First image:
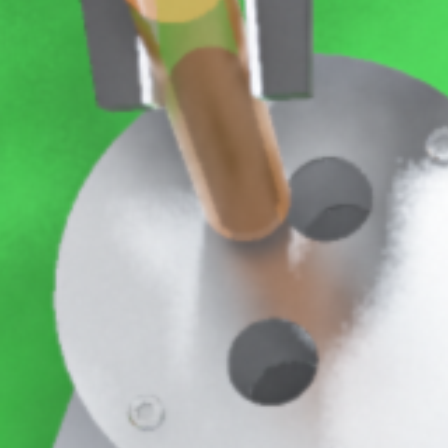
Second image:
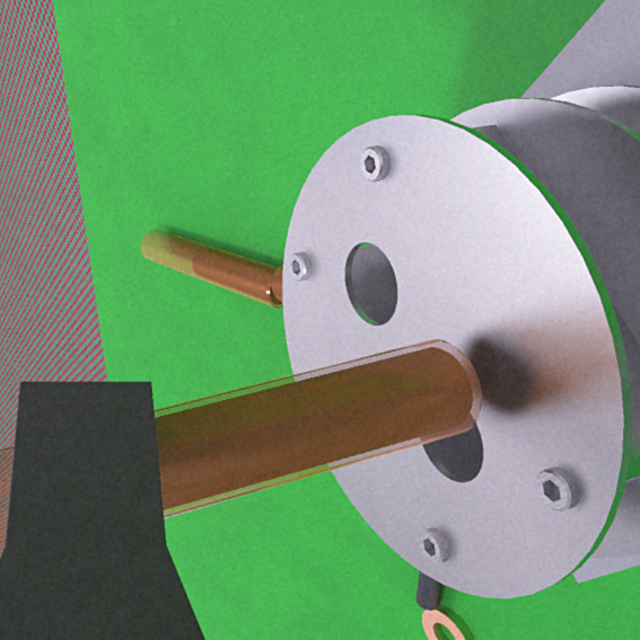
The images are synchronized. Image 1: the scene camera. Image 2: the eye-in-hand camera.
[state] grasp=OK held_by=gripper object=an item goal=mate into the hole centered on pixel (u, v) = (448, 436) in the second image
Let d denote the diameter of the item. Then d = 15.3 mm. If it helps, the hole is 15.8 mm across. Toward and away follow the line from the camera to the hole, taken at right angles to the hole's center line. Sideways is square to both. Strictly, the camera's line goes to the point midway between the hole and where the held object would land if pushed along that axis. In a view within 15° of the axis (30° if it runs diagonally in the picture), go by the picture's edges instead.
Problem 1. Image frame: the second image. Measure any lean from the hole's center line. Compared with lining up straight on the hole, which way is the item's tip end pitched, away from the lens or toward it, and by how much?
Toward the lens, 3°

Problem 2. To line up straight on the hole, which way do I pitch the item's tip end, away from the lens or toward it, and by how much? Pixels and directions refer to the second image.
Away from the lens, 3°

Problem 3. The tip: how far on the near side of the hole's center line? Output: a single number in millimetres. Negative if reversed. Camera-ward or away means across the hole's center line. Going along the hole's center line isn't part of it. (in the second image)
11

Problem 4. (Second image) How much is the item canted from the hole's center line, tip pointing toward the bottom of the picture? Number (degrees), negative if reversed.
0
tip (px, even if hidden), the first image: (246, 200)
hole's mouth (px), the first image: (327, 199)
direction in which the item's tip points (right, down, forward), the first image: [-0.02, 0.29, 0.96]
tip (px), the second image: (451, 384)
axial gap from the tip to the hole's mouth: 4 mm
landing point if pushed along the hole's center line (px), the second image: (473, 378)
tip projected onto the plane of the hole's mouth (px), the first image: (250, 209)
